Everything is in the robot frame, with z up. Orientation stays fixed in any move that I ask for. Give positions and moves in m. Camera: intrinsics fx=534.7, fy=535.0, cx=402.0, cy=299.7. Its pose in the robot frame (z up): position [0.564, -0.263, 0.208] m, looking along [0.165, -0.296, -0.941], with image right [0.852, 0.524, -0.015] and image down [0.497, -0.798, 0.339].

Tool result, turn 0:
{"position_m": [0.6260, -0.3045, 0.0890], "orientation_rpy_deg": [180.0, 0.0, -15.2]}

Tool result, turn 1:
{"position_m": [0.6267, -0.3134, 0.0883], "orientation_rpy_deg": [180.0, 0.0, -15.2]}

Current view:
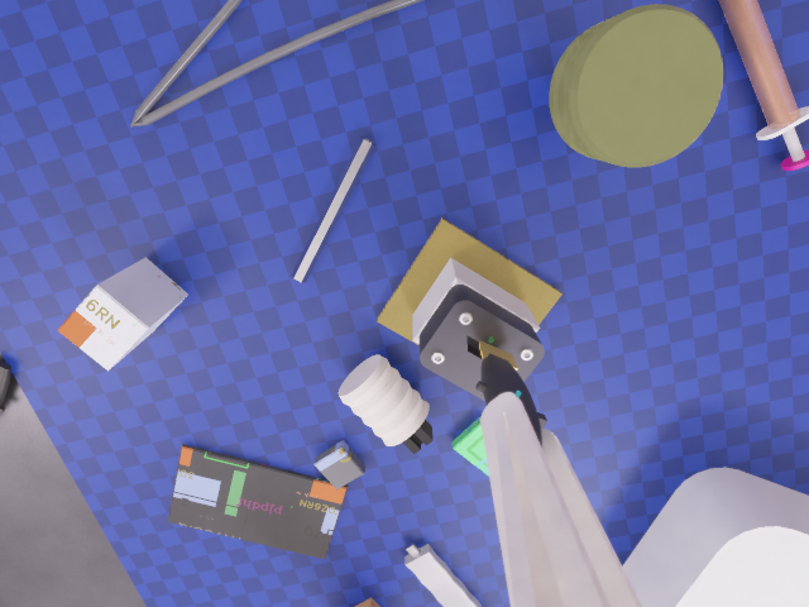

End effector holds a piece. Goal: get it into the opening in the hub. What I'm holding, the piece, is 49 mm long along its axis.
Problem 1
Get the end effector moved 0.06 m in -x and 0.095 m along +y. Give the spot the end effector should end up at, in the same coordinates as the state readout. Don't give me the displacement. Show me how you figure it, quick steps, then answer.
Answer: Now at [0.6267, -0.3134, 0.0883]
Move by [-0.0600, 0.0950, 0.0000]
x: 0.6267 - 0.0600 = 0.5667
y: -0.3134 + 0.0950 = -0.2184
z: 0.0883 + 0.0000 = 0.0883
=> [0.5667, -0.2184, 0.0883]

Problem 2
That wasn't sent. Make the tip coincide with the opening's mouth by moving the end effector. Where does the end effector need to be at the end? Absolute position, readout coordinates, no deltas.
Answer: [0.6250, -0.3164, 0.0855]
